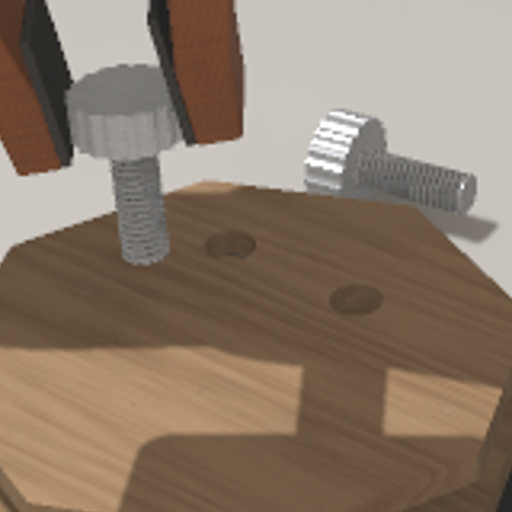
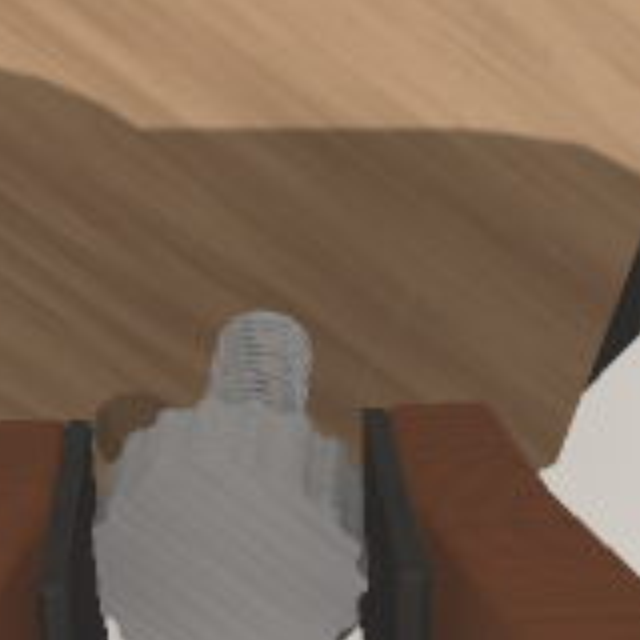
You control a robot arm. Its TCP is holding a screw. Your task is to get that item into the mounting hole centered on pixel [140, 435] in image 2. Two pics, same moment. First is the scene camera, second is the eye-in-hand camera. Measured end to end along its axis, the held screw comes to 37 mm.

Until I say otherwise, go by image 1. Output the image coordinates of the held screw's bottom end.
(145, 253)
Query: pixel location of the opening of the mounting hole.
(229, 245)
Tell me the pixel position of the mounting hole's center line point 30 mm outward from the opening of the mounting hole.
(221, 124)
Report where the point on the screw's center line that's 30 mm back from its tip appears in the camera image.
(129, 121)
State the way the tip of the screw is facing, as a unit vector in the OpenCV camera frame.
[0.08, 0.86, 0.51]
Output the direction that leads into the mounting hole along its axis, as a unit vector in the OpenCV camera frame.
[0.04, 0.80, 0.60]
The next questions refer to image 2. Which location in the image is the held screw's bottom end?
(265, 350)
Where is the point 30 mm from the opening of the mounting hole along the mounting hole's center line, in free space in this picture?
(78, 578)
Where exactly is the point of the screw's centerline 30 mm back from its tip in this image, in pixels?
(233, 527)
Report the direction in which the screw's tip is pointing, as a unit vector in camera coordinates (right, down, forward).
[0.12, -0.62, 0.78]
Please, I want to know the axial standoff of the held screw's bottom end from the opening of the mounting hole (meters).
0.0091 m
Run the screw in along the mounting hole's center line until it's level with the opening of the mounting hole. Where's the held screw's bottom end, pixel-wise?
(277, 314)
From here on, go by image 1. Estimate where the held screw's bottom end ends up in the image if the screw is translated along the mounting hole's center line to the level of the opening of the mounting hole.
(149, 289)
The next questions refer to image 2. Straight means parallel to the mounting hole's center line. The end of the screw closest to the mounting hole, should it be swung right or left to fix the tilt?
It should be swung right.
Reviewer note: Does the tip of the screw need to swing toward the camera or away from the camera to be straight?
The tip needs to swing 4.6° away from the camera.
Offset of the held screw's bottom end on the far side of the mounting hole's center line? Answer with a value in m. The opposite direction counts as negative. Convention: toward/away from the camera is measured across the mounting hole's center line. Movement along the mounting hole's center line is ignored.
-0.0200
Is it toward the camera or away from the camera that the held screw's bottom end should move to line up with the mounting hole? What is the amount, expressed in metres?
away, 0.0200 m
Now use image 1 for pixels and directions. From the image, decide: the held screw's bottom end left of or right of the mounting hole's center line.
left
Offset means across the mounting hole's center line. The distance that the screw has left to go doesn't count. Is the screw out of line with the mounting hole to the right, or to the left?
left
